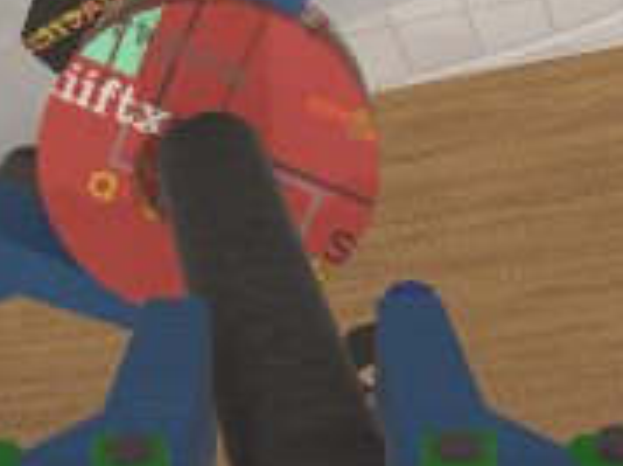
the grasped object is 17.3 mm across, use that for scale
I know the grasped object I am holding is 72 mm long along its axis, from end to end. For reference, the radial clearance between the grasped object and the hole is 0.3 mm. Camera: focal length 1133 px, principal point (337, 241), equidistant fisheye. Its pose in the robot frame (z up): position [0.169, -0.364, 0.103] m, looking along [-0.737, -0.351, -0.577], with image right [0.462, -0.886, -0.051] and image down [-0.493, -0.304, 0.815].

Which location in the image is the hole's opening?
(188, 178)

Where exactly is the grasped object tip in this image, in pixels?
(210, 160)

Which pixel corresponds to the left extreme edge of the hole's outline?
(134, 168)

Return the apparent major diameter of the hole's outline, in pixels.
111

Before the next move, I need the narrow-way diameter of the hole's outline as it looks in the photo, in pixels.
102

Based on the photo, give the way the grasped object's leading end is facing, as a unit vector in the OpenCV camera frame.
[-0.25, -0.55, 0.80]

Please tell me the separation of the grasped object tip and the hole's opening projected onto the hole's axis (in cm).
0.3

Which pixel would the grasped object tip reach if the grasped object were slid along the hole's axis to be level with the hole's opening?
(211, 153)

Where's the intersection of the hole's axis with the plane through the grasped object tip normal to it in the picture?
(187, 185)

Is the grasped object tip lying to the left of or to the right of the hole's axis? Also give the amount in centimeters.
0.3 cm right

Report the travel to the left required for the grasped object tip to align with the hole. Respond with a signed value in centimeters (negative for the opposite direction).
0.3

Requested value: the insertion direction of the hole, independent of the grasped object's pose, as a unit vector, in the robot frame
[-0.46, -0.15, -0.87]

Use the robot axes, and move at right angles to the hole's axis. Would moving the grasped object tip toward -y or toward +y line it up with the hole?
+y

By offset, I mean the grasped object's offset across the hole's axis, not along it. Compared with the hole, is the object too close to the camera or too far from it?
Too close

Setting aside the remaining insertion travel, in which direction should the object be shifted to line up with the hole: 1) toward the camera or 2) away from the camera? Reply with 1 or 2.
2

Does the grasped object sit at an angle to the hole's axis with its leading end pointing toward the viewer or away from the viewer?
Toward

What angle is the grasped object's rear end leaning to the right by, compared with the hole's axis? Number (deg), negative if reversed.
14

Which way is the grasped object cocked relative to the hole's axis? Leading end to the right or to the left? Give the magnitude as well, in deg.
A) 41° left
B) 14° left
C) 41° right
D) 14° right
B

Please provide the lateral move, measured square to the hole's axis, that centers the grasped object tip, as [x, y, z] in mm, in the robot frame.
[-5.0, 1.7, 2.3]
